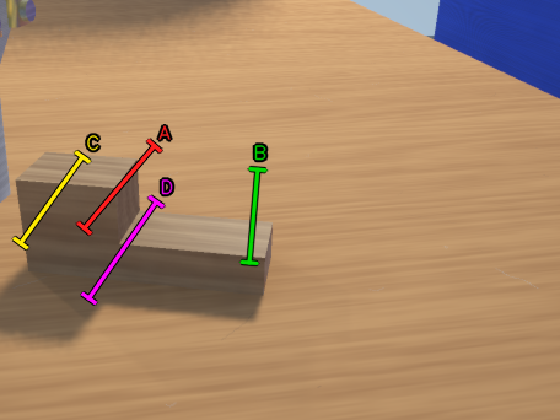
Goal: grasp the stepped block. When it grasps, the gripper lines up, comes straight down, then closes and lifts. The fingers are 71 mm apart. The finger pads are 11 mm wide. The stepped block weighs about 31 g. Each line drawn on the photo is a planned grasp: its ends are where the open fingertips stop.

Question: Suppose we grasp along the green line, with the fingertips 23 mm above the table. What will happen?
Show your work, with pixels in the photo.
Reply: Open fingertips: (249, 262) and (257, 169)
Way in: clear.
Between the pads: nothing. They close 8 mm short of it.
Answer: The fingers miss it, and close on air.
